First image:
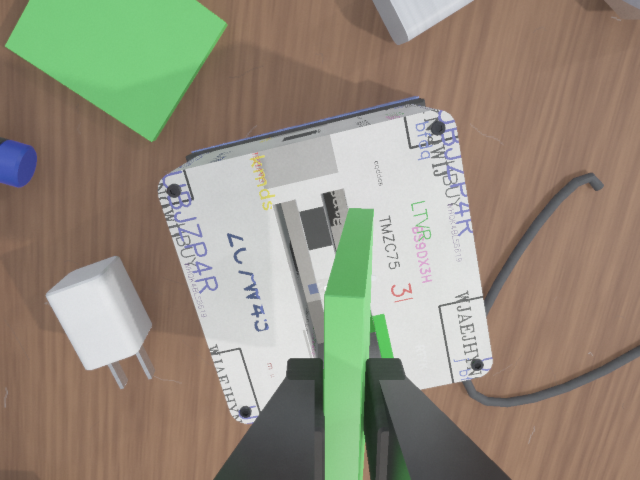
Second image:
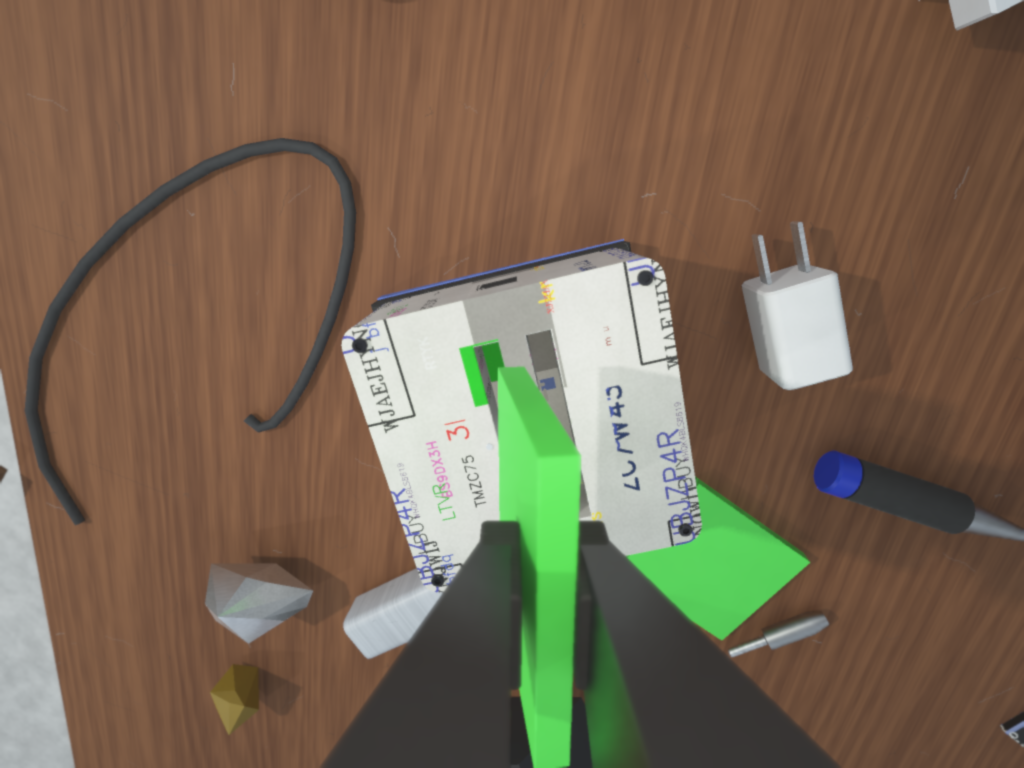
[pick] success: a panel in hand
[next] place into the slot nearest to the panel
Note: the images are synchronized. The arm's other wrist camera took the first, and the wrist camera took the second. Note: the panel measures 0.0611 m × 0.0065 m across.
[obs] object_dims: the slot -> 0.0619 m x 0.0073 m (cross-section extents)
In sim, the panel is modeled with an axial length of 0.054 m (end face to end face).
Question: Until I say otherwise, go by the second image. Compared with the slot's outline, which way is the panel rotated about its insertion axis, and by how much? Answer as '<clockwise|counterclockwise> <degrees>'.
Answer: clockwise 13
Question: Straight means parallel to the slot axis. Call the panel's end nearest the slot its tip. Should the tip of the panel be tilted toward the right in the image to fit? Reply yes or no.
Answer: yes
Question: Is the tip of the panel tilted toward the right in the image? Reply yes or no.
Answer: no
